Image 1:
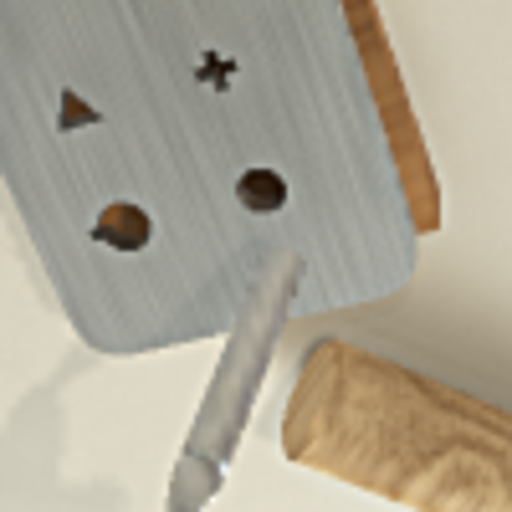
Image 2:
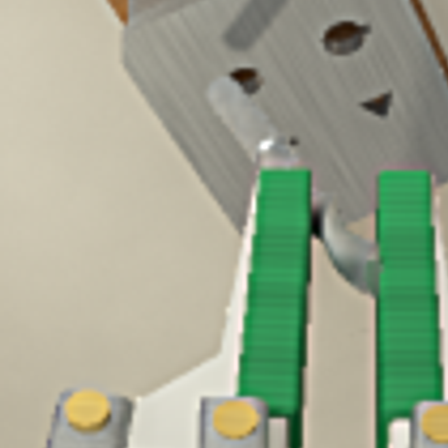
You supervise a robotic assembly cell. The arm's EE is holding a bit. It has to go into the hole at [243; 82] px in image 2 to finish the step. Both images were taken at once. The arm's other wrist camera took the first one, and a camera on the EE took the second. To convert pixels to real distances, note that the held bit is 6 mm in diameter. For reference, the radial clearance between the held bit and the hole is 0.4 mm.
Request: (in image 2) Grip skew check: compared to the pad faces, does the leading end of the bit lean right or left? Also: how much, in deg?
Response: 20 deg left
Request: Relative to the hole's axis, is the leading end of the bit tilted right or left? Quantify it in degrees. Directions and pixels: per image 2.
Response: 11 deg left
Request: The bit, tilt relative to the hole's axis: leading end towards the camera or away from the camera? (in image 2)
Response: Away
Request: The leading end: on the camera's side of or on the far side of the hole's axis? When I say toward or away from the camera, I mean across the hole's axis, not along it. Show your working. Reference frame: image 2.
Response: Image 2: leading end at [222, 92], hole at [243, 82]
Image 1: leading end at [285, 257], hole at [261, 190]
Let g be the gap along the axis, d the offset away from image 2's camera, and s the offset to the right in image 2
s ≈ -4.0 mm
In image 2 it looks 1.1 mm out along the axis: 0.62 g + 0.79 d + 0.01 s = 1.1
In image 1 it looks 7.7 mm out along the axis: 0.45 g - 0.87 d + 0.21 s = 7.7
Solving: g = 8.6 mm, d = -5.3 mm
Answer: Camera's side
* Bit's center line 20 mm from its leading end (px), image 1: [238, 376]
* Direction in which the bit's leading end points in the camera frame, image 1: [0.36, -0.72, 0.59]
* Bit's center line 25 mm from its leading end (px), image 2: [260, 139]
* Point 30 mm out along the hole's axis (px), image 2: [263, 193]
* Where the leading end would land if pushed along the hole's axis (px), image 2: [218, 63]
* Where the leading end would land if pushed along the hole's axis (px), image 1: [291, 227]
